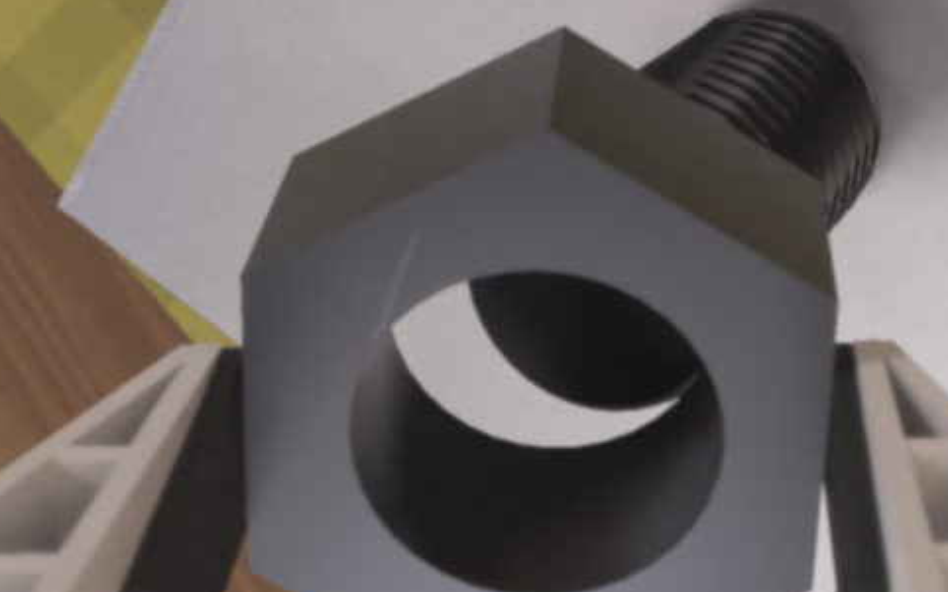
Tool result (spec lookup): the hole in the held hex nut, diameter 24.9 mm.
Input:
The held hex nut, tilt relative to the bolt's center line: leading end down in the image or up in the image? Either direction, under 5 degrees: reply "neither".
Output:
Up

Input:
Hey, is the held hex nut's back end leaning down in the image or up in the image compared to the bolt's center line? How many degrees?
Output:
Down, 6 degrees

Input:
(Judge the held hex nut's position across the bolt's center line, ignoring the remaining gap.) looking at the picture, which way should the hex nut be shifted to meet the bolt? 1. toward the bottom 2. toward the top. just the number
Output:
1

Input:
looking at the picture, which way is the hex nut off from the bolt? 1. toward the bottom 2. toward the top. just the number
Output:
2

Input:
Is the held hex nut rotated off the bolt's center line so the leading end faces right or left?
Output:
Left

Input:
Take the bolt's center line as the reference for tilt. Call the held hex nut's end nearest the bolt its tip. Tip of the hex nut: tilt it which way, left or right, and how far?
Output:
18° to the right
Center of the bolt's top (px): [595, 279]
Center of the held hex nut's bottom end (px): [554, 303]
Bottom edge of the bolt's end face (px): [599, 406]
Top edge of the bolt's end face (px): [592, 148]
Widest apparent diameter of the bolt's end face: 273 px
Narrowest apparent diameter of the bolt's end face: 241 px
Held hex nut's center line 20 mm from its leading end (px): [538, 436]
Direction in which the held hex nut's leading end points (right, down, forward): [-0.04, -0.39, 0.92]
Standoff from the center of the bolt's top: 8.8 mm
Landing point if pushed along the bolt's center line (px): [595, 266]
